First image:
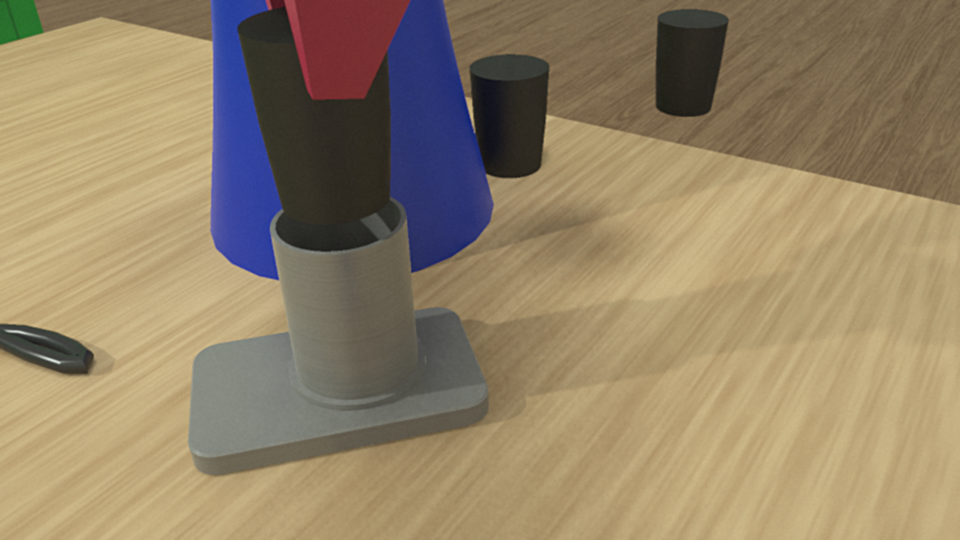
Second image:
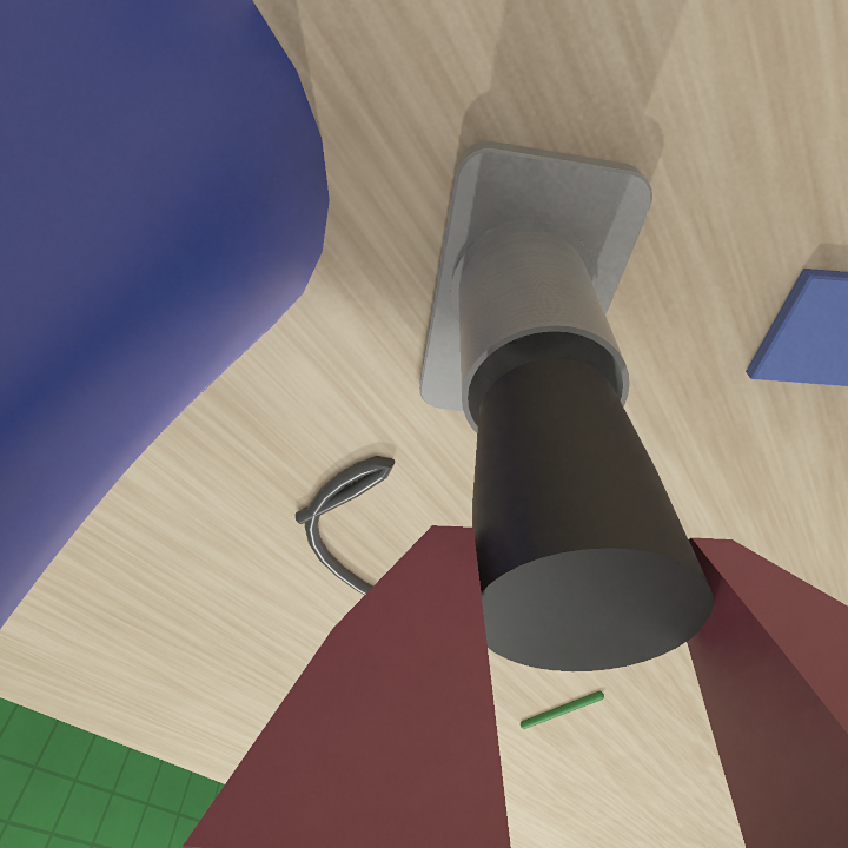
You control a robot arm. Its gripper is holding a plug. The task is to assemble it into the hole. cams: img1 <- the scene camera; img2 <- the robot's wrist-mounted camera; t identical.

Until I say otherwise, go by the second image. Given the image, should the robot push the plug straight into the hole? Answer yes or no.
Yes. It's lined up and straight, so push it straight in.
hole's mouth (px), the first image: [338, 219]
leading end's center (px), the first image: [336, 198]
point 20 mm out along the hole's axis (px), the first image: [328, 143]
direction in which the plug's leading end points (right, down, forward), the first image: [0.03, 0.85, 0.53]
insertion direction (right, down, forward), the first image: [0.03, 0.85, 0.53]
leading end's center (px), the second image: [546, 414]
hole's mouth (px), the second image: [544, 397]
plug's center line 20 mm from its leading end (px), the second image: [562, 493]
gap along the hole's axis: 5.6 mm
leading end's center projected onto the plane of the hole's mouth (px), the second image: [543, 396]
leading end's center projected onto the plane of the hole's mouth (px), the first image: [339, 219]
